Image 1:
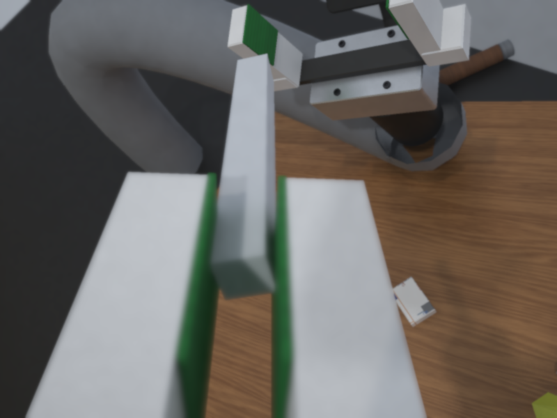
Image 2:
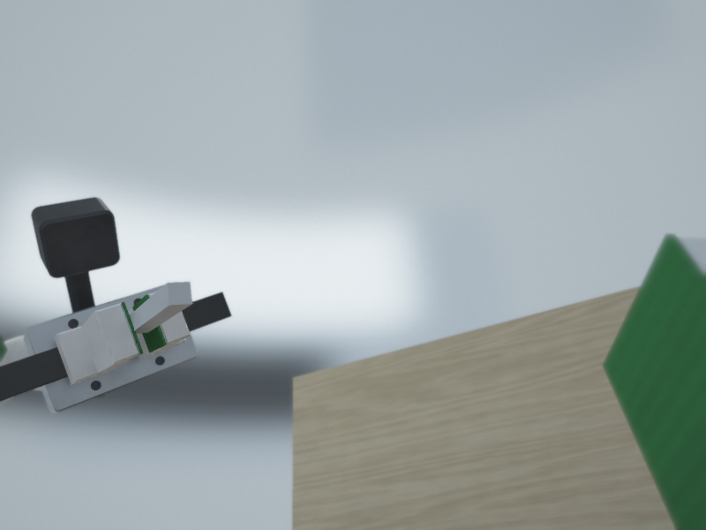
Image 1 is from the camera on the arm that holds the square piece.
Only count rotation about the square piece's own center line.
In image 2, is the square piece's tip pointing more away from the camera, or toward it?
Toward
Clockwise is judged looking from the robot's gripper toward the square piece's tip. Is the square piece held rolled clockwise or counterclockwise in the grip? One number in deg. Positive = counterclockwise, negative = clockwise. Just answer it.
15.1
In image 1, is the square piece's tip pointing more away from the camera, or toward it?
Away
